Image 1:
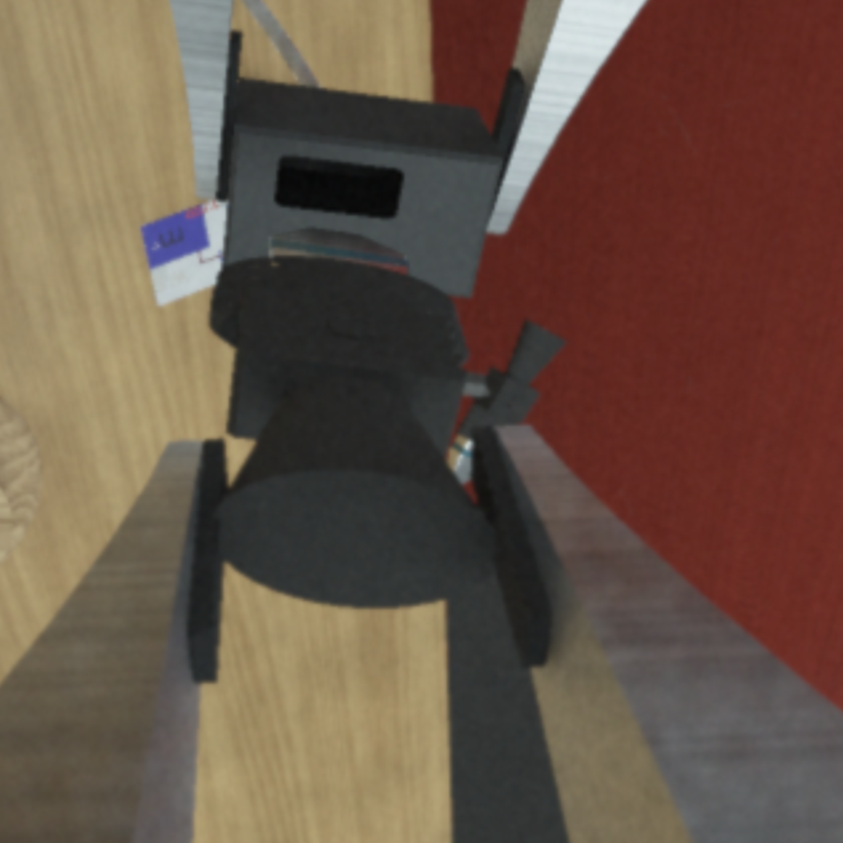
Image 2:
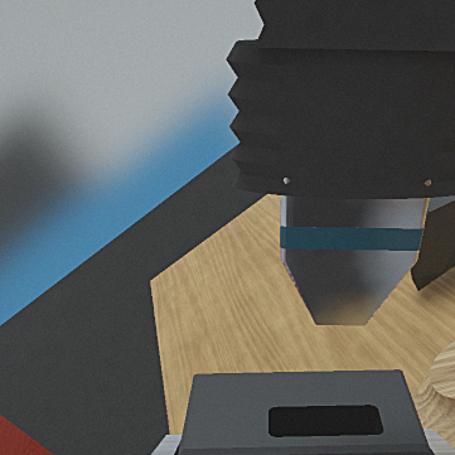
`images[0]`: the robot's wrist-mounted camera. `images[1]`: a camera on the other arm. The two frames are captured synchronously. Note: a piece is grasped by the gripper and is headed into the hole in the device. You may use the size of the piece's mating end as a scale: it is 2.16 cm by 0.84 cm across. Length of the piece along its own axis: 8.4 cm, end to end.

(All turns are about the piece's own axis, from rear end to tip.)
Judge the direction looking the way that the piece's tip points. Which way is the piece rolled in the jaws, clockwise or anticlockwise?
Clockwise
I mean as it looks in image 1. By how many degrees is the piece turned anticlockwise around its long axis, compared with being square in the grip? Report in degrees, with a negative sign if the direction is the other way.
-11
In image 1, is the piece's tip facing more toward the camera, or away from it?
Away
